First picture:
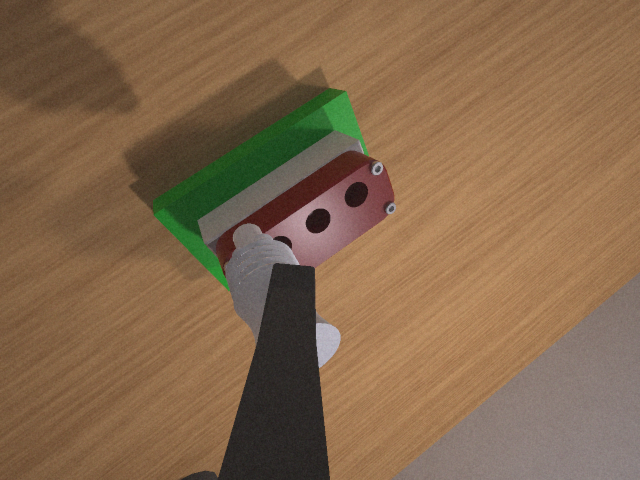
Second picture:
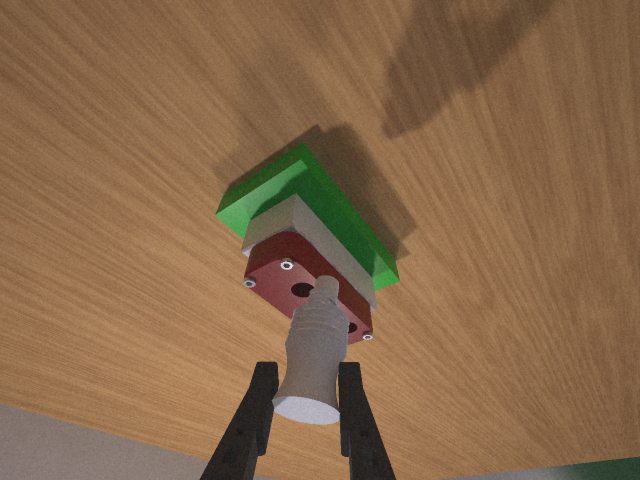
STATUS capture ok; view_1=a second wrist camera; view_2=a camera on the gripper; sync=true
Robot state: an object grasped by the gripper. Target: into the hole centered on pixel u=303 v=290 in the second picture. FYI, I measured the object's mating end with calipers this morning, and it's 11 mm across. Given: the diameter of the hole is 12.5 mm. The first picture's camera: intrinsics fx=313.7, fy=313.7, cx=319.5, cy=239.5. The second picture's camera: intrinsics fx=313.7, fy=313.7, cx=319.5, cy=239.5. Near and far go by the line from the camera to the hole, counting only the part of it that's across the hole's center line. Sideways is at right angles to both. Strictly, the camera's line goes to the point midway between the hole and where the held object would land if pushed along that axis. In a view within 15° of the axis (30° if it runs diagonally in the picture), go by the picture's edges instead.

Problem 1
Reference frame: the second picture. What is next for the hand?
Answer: Swing the object's rear end 8° right, pivoting on its tip. Move the object 0.0116 m left and 0.0173 m away from the camera. Then guide it straight in.
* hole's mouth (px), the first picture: [278, 248]
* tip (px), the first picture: [247, 235]
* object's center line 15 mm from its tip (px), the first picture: [257, 259]
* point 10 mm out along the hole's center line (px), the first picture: [286, 259]
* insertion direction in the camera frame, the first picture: [-0.42, -0.46, 0.78]
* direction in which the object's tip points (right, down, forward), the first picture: [-0.41, -0.58, 0.71]
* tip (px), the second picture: [327, 282]
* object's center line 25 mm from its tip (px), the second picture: [318, 331]
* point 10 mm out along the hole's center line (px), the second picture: [302, 306]
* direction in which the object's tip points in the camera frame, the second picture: [0.15, -0.68, 0.72]
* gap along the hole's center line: 0.0087 m
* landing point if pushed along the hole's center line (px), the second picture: [327, 268]
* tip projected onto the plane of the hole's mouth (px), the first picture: [241, 225]
